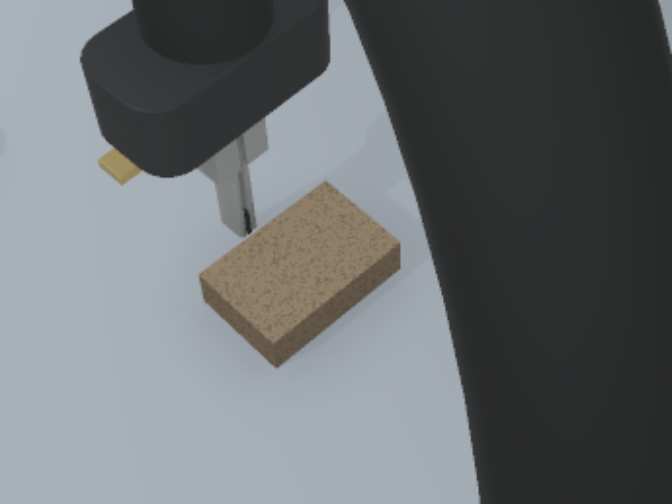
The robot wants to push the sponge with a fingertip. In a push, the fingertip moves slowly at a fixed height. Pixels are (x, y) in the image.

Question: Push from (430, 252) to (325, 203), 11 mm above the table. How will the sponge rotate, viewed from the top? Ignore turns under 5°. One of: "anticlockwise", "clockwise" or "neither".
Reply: anticlockwise
